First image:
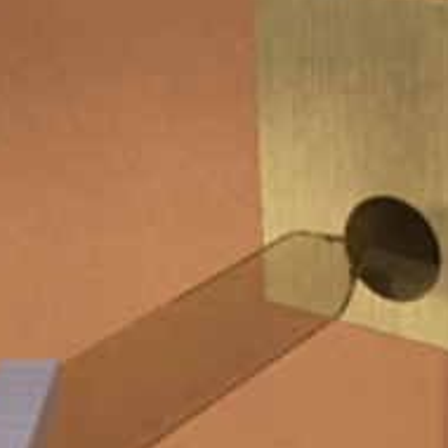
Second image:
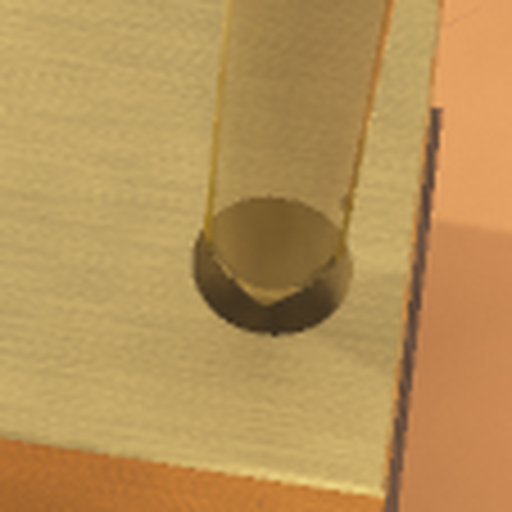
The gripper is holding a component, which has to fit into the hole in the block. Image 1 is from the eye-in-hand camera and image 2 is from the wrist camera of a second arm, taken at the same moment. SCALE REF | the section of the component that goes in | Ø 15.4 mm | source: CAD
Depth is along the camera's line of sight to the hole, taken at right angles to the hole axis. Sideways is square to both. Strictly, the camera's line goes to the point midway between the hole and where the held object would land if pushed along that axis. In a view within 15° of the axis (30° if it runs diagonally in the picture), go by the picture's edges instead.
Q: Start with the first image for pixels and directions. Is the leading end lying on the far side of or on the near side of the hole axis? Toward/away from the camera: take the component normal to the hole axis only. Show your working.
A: The first image: leading end at (357, 247), hole at (391, 249)
The second image: leading end at (266, 290), hole at (272, 264)
Let g be the gap along the axis, d the offset away from the first image's camera, and s the offset downward in the first image
s ≈ -3.3 mm
In the first image it looks 4.5 mm out along the axis: 0.61 g + 0.79 d + 0.01 s = 4.5
In the second image it looks -2.9 mm out along the axis: 0.5 g - 0.68 d + 0.54 s = -2.9
Solving: g = 2.7 mm, d = 3.6 mm
=> Far side

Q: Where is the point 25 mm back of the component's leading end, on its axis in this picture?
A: (266, 304)

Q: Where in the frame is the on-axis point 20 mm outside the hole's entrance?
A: (323, 294)

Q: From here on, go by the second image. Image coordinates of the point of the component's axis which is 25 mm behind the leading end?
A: (283, 172)

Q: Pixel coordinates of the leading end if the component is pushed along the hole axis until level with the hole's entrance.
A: (264, 301)

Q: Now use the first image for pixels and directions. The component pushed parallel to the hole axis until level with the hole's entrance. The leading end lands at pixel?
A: (365, 242)
